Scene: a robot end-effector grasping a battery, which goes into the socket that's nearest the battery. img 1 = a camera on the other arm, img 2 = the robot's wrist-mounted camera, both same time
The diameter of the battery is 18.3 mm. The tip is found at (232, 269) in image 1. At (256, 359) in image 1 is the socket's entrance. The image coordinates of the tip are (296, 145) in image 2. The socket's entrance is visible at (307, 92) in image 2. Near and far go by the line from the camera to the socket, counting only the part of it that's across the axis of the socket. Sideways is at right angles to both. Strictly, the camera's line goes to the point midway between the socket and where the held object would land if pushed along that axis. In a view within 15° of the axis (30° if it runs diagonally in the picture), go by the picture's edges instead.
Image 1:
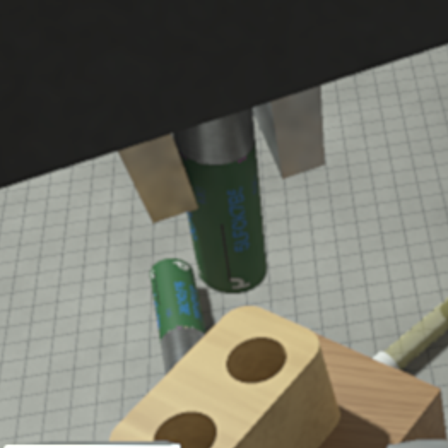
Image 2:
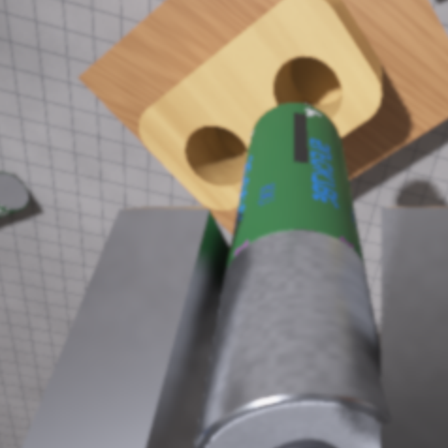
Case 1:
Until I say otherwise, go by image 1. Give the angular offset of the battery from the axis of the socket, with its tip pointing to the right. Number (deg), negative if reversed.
-9
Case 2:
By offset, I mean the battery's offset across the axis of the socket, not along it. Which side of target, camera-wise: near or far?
Near.
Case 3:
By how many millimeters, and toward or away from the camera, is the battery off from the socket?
2 mm toward the camera.
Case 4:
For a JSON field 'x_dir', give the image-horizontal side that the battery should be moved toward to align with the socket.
left
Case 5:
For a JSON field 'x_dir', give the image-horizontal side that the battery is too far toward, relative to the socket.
right
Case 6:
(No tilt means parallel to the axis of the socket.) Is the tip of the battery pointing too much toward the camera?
No
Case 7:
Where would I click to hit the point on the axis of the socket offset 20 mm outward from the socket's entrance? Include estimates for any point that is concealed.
(237, 313)
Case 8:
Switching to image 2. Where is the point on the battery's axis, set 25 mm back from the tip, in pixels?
(297, 213)
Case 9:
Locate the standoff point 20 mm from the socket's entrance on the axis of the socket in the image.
(295, 111)
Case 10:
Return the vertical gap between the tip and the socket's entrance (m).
0.037
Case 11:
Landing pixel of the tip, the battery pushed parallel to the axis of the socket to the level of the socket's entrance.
(319, 101)
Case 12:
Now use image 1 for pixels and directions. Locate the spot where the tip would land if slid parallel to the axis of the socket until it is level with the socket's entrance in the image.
(268, 361)
